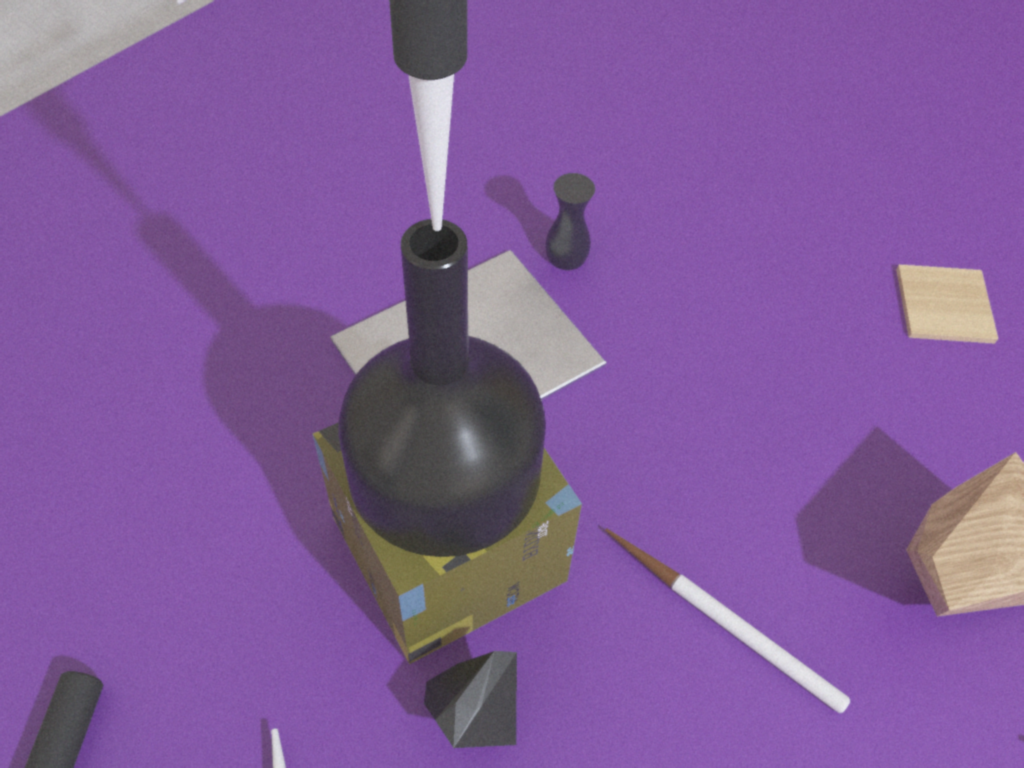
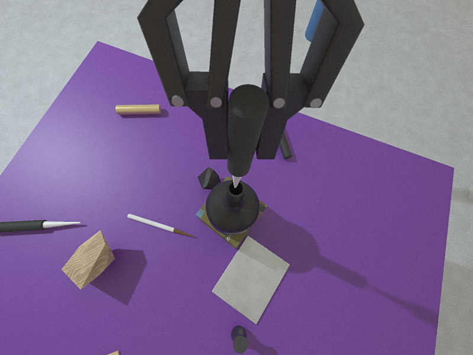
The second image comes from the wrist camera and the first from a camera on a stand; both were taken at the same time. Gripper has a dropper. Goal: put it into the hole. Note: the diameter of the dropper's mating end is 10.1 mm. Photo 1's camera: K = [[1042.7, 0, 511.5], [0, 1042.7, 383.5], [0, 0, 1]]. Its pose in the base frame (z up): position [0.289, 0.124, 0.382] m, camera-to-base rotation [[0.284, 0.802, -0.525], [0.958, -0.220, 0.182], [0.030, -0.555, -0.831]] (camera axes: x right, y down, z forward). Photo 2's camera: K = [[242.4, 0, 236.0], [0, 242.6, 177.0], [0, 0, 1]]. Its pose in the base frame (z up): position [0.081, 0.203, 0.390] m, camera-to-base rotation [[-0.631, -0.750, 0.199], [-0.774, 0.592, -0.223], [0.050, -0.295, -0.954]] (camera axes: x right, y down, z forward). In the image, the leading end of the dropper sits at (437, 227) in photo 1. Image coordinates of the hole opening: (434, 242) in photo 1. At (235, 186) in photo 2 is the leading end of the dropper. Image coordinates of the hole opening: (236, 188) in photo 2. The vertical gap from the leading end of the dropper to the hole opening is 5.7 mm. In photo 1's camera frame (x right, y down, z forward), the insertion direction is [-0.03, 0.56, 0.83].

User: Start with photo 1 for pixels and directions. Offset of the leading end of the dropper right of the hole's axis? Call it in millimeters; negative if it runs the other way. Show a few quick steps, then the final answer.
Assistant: Tip at (437, 227), hole at (434, 242)
Gap along the axis ≈ 5.7 mm
Pushed straight in, it lands at (437, 242)
Its miss has a component of 3.7 px right
Scale that way ≈ 3.97 px/mm
Offset = 3.7 / 3.97 = 0.9 mm
Answer: 0.9
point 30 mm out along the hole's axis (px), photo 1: (429, 154)
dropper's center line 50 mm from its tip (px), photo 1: (430, 64)
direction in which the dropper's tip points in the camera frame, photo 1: [-0.03, 0.55, 0.83]
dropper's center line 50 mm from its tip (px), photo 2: (238, 167)
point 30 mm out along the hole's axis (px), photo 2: (238, 178)
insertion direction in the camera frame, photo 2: [-0.05, 0.29, 0.95]
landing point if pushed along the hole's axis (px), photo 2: (235, 188)
